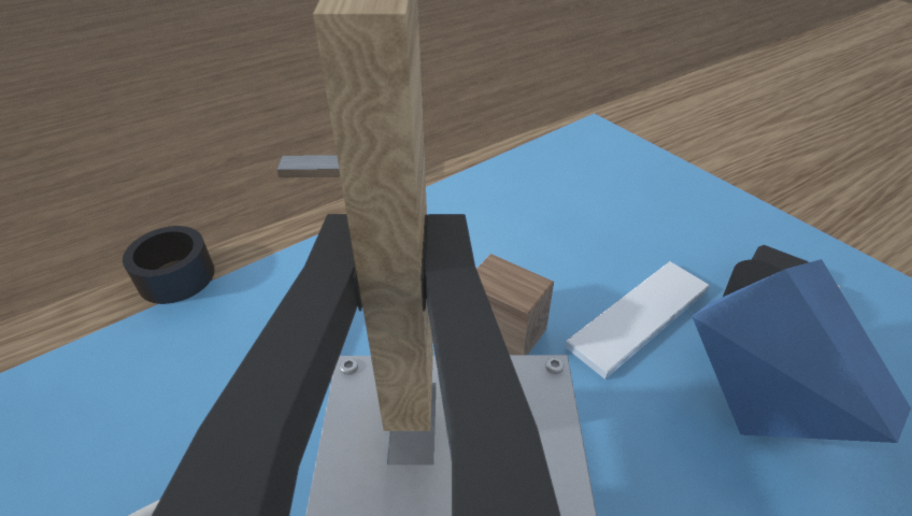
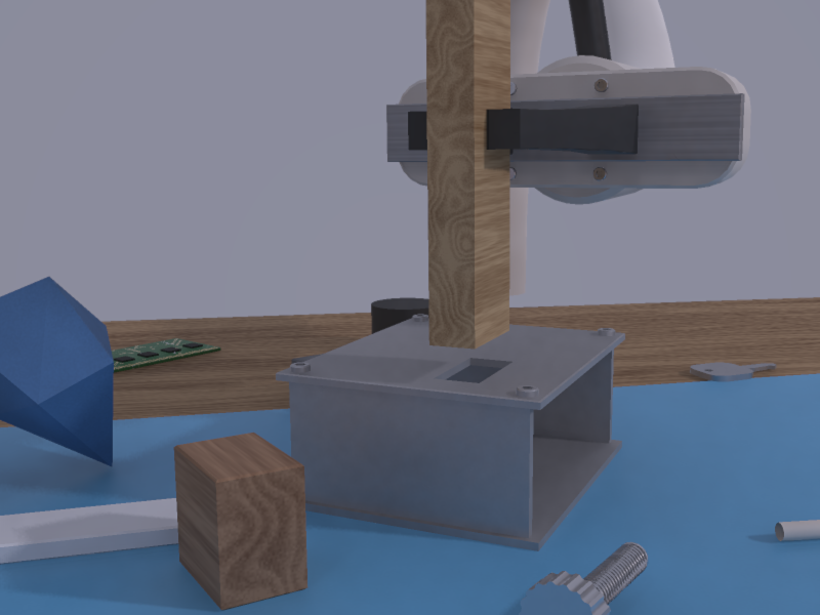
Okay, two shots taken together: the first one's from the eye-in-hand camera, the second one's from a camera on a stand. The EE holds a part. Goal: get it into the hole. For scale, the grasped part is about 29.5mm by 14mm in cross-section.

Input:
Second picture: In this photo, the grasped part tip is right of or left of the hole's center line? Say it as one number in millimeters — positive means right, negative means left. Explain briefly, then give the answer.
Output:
Bottom at x=470, y=337, hole at x=474, y=369
Gap along the axis ≈ 11.0 mm
Pushed straight in, it lands at x=470, y=373
Its miss has a component of 3.9 px left
Scale that way ≈ 3.32 px/mm
Offset = 3.9 / 3.32 = 1.2 mm
Final answer: -1.2
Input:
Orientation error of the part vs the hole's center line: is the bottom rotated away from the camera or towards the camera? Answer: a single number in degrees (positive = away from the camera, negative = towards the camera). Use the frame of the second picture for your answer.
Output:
0
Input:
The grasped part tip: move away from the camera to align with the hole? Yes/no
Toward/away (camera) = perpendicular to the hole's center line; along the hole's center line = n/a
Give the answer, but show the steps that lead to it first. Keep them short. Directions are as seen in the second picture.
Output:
The second picture: bottom at x=470, y=337, hole at x=474, y=369
The first picture: bottom at x=409, y=389, hole at x=413, y=421
Let g be the gap along the axis, d the offset away from the second picture's camera, and s the offset to the right in the second picture
s ≈ -1.2 mm
In the second picture it looks 9.5 mm out along the axis: 0.97 g + 0.23 d = 9.5
In the first picture it looks 9.9 mm out along the axis: 0.52 g - 0.83 d - 0.19 s = 9.9
Solving: g = 10.9 mm, d = -4.8 mm
Final answer: Yes
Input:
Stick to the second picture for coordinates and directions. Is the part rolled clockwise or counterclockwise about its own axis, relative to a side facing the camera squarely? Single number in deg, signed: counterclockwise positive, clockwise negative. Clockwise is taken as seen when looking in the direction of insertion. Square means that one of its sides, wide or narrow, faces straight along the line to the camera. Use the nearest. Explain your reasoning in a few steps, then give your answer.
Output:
Across its bottom, its midline runs from x=449, y=335 to x=493, y=339
Square to the camera, that would run from x=447, y=337 to x=494, y=337
So it's rolled about 21° clockwise
Final answer: -21
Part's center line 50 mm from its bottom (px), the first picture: x=399, y=277
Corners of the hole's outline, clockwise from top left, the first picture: x=394, y=382, x=436, y=382, x=433, y=464, x=386, y=465
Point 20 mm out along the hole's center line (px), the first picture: x=409, y=385
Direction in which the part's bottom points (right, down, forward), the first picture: [0.00, 0.73, 0.68]
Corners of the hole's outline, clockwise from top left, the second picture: x=433, y=378, x=470, y=357, x=513, y=361, x=479, y=383
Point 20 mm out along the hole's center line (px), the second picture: x=474, y=304
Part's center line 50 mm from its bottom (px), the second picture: x=470, y=168
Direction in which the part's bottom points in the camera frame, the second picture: [0.01, 0.99, 0.16]
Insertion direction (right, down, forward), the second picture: [0.01, 0.99, 0.16]
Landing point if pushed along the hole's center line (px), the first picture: x=411, y=408
